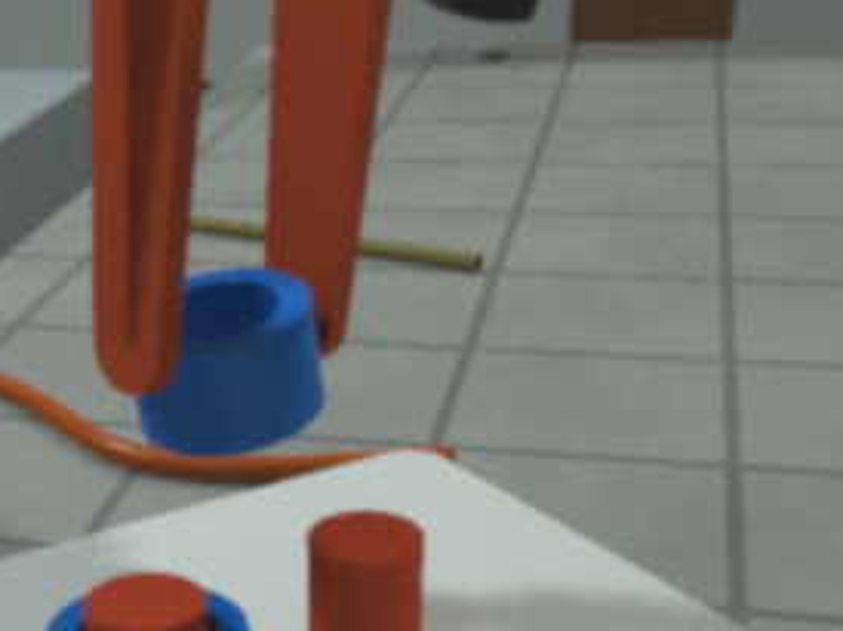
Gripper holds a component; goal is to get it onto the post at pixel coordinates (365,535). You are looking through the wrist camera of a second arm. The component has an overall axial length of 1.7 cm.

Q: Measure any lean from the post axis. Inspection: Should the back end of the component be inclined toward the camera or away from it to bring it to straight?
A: The back end should be inclined 6.5° away from the camera.
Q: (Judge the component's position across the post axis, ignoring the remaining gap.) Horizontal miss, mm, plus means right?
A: -19.8 mm
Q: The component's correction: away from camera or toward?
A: Toward the camera.
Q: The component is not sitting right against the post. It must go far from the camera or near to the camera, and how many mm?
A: Near to the camera, by 19.4 mm.
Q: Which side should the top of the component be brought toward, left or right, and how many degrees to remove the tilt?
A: Right, 7.0°
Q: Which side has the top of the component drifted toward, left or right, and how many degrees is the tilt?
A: Left, 7.0°
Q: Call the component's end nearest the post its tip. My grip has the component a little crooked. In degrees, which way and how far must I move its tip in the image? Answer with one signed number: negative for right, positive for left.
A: 7.0°
